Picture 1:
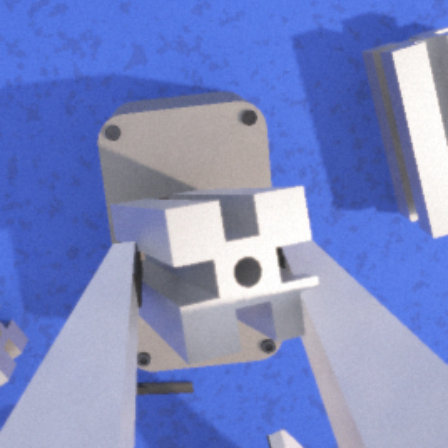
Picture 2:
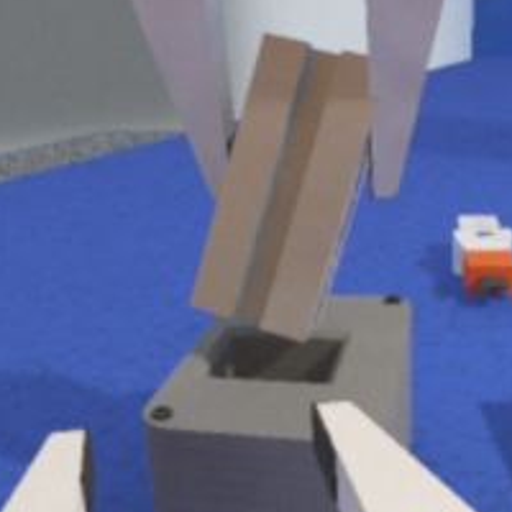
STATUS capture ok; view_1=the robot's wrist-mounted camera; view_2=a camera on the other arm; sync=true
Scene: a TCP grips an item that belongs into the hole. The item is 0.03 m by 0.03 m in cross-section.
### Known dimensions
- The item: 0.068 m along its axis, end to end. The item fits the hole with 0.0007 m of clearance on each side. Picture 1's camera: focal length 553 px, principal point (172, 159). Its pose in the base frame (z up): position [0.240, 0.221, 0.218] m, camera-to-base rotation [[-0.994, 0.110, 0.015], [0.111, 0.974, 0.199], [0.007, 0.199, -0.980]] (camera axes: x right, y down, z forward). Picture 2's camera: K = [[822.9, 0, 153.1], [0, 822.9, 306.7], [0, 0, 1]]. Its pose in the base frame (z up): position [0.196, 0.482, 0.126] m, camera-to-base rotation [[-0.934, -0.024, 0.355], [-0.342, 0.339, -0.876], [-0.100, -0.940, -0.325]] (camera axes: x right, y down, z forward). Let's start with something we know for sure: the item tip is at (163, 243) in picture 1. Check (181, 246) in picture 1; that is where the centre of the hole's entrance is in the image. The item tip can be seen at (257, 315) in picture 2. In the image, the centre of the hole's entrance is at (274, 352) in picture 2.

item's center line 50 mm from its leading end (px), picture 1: (217, 261)
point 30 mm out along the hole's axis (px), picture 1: (183, 284)
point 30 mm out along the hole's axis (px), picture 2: (268, 241)
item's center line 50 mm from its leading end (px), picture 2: (311, 128)
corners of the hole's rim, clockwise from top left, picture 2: (232, 328), (344, 332), (325, 380), (199, 373)
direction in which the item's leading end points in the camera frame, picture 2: [-0.25, 0.95, 0.21]
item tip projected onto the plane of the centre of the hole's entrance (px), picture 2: (258, 344)
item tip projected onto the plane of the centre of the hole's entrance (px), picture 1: (163, 234)
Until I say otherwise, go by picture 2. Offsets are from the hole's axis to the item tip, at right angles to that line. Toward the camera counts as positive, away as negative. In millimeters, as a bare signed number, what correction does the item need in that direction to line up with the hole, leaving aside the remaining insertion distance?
6.0
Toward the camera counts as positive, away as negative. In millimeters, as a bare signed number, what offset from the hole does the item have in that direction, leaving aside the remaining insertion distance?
-6.0
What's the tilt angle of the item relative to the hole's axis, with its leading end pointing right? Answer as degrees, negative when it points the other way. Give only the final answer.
-19
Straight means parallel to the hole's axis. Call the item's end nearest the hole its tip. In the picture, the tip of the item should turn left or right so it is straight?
right
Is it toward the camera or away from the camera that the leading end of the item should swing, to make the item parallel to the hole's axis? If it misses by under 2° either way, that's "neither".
away
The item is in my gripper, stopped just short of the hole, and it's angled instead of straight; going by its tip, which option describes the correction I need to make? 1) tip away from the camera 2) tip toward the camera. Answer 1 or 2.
1
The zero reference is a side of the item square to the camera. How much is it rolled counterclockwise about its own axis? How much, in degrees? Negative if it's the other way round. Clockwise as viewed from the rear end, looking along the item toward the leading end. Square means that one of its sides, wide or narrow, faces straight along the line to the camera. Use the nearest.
-9
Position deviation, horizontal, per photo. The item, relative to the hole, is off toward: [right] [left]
Left
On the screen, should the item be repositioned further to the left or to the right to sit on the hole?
It should be repositioned further to the right.
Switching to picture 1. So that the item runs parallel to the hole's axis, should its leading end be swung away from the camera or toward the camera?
toward
